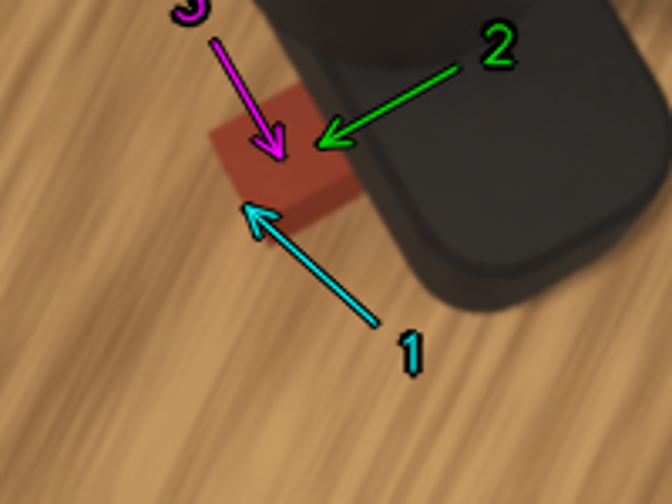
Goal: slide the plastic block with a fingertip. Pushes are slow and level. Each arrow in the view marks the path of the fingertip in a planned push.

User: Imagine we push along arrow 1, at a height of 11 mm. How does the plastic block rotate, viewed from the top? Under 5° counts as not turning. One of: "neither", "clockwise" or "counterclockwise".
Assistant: clockwise
